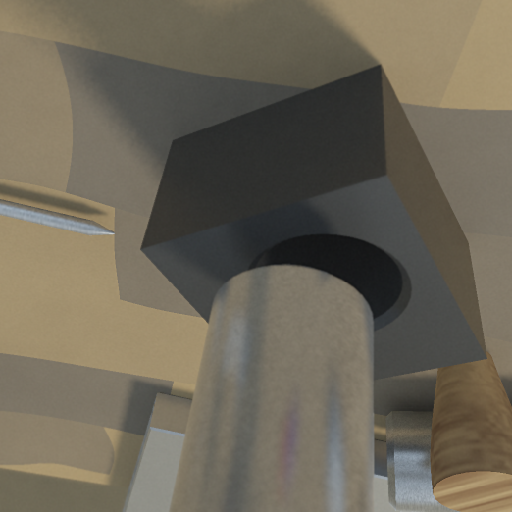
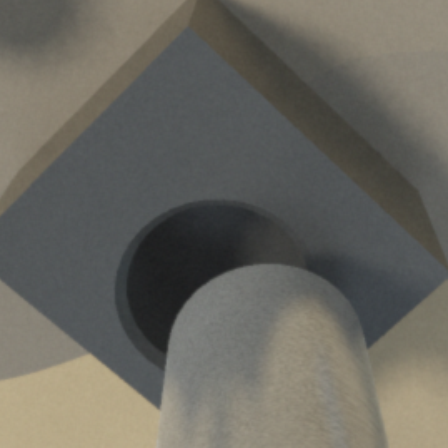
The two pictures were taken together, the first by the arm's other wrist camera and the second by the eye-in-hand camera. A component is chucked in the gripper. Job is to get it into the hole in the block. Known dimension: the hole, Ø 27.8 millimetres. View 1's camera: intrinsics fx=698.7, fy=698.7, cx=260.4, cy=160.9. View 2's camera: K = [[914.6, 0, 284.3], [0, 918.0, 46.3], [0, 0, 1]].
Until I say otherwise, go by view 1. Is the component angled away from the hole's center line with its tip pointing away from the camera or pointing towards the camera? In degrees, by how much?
Away, 1°
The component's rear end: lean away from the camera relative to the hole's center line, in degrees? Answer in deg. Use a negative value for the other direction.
-1
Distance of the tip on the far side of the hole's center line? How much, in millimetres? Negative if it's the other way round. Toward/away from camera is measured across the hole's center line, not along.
-5.1
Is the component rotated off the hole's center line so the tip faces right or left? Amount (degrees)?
Right, 1°
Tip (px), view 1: (292, 309)
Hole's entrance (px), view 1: (327, 290)
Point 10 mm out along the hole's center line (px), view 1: (325, 335)
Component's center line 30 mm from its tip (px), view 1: (274, 482)
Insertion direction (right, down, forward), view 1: [0.10, -0.67, 0.74]
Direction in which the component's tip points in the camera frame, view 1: [0.12, -0.65, 0.75]
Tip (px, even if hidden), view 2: (266, 344)
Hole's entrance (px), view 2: (217, 294)
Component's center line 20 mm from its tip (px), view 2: (271, 440)
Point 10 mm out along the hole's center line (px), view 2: (214, 331)
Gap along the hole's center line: 8.6 mm
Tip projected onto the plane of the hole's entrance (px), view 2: (266, 311)
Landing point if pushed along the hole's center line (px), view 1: (295, 270)
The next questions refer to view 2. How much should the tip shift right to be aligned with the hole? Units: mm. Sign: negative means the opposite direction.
-7.4
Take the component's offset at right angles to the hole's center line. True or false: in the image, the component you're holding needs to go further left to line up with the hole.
True
